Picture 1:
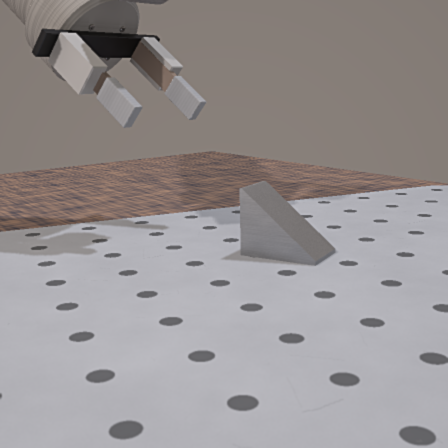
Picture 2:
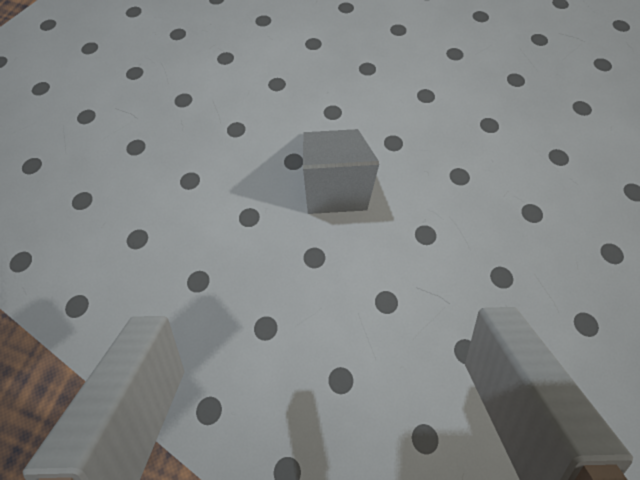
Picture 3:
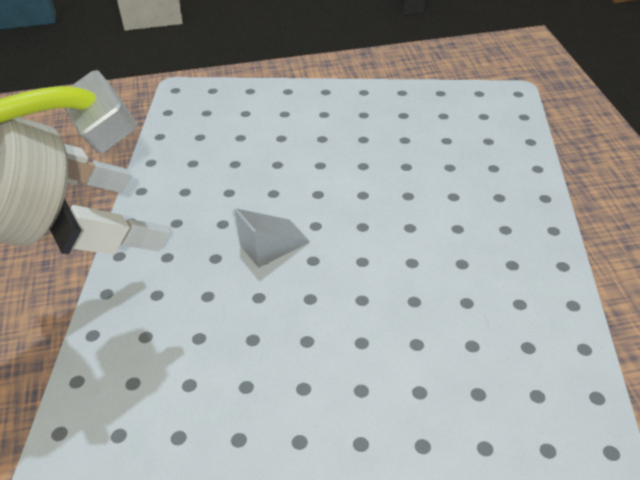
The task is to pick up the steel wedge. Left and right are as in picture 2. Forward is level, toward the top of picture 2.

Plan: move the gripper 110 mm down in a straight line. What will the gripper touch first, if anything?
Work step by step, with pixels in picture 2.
Path of the gripper's tip: (323, 341) to (324, 359)
Height above the table: 92 mm to -18 mm
After 86 mm, a finger hits the table at (399, 370).
Answer: The table
